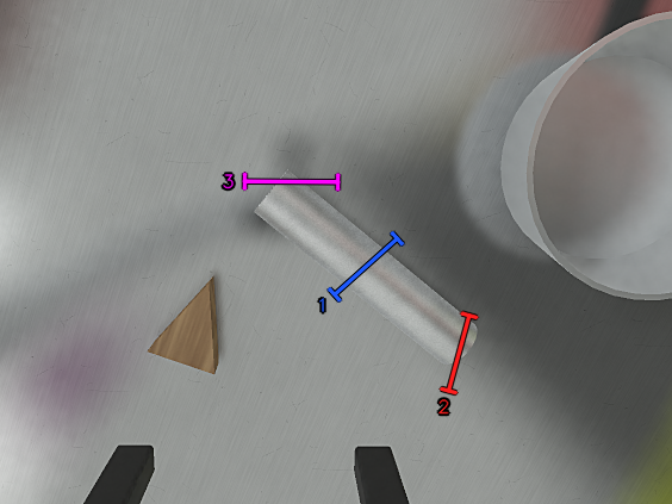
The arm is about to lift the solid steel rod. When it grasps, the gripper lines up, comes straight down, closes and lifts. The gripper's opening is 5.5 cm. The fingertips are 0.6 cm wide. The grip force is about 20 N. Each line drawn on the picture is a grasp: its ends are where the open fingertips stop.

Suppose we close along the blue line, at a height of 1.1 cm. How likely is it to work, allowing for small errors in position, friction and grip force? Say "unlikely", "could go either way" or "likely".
likely
